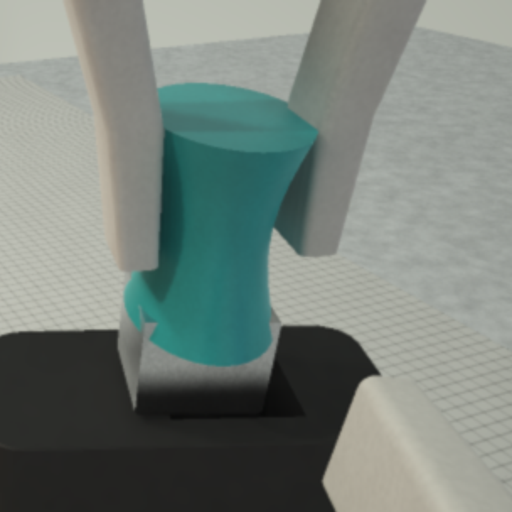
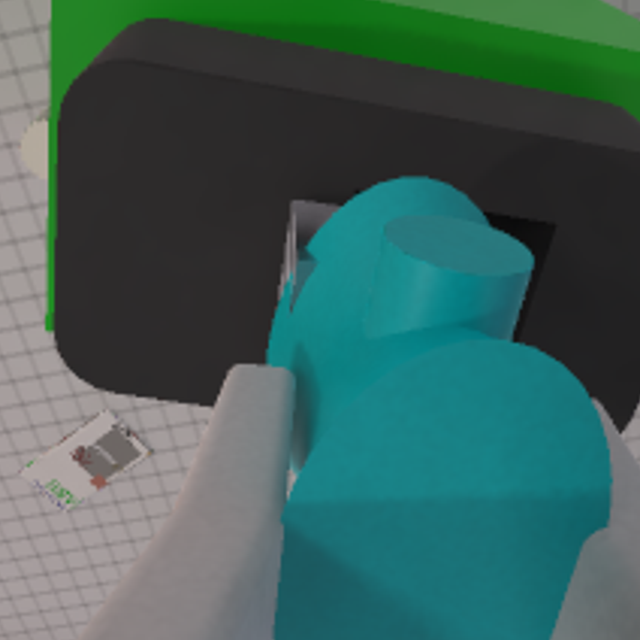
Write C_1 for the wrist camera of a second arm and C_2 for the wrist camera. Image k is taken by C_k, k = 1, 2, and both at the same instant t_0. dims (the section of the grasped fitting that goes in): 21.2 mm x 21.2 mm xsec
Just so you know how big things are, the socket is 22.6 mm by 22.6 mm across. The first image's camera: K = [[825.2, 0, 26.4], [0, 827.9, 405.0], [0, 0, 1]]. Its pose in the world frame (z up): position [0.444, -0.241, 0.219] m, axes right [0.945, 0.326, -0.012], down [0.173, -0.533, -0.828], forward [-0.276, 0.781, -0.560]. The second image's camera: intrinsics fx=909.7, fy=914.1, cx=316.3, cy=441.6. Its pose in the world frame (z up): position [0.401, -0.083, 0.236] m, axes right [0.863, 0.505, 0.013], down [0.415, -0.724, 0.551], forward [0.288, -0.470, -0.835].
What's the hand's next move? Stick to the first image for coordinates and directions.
Tilt the grasped fitting's rear end 2° left, pivoting on its tip. Shift the grasped fitting 6.7 mm right and 2.5 mm to the far side. Then slide it straight in.

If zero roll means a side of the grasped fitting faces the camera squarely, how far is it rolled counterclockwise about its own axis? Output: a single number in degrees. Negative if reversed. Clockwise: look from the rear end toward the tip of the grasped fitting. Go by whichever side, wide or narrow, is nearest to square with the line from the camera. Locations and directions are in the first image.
16

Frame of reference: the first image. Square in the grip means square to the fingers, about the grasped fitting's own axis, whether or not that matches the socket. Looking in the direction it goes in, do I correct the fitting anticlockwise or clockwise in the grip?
anticlockwise

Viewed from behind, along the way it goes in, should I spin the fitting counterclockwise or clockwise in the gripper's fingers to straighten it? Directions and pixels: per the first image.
counterclockwise
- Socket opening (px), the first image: [223, 381]
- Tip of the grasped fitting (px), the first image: [184, 381]
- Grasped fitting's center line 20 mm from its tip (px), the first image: [201, 277]
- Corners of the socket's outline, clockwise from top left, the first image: [150, 350], [270, 347], [306, 416], [170, 419]
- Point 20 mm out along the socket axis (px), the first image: [238, 277]
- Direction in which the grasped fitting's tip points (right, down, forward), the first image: [-0.03, 0.83, 0.56]
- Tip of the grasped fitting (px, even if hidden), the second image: [371, 299]
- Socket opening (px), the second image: [432, 301]
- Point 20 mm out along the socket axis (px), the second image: [456, 389]
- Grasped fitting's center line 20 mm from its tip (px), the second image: [391, 388]
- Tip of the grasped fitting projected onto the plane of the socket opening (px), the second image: [370, 297]
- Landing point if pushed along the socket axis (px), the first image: [184, 384]
